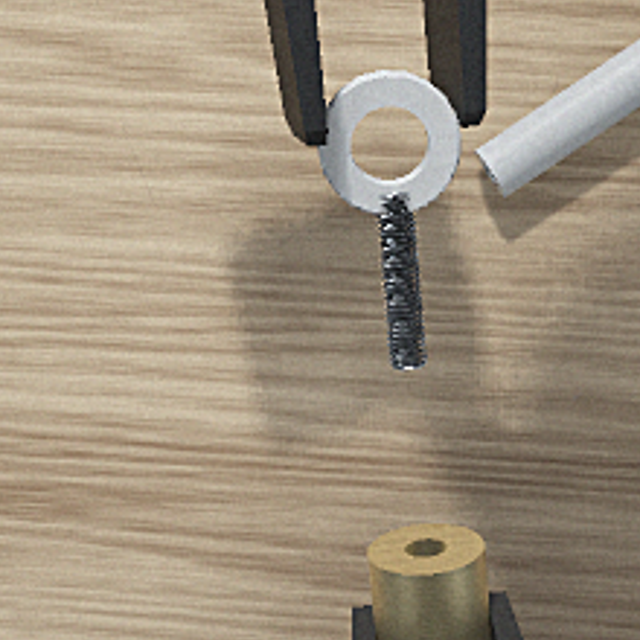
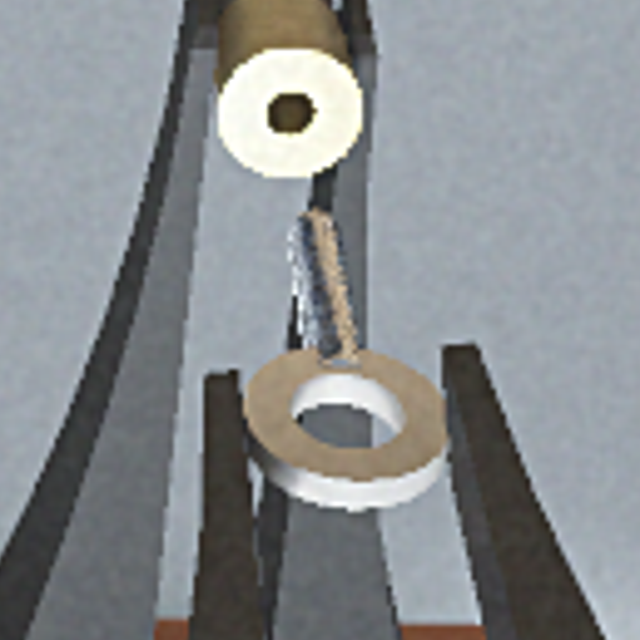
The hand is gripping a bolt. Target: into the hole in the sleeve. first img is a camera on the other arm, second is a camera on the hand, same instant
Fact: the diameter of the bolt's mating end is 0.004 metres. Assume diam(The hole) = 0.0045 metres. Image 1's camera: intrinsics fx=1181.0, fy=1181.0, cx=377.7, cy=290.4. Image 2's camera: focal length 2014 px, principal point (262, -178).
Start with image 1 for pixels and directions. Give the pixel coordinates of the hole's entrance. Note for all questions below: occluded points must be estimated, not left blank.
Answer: (425, 547)
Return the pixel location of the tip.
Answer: (408, 364)
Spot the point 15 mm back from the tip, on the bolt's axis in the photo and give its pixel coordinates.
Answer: (396, 220)
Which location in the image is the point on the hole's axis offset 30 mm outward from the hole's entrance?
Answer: (401, 267)
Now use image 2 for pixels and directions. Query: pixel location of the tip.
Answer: (313, 230)
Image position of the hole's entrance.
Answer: (290, 113)
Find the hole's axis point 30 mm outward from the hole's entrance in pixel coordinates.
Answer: (329, 301)
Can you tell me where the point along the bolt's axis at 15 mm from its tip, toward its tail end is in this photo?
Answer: (333, 353)
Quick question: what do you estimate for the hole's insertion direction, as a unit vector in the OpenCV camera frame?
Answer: [-0.08, -0.31, 0.95]
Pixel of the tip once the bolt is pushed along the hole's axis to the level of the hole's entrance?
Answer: (289, 112)
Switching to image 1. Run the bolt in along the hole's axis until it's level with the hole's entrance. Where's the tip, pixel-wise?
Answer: (424, 547)
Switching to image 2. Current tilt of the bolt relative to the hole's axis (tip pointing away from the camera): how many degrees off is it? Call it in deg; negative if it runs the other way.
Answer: -4
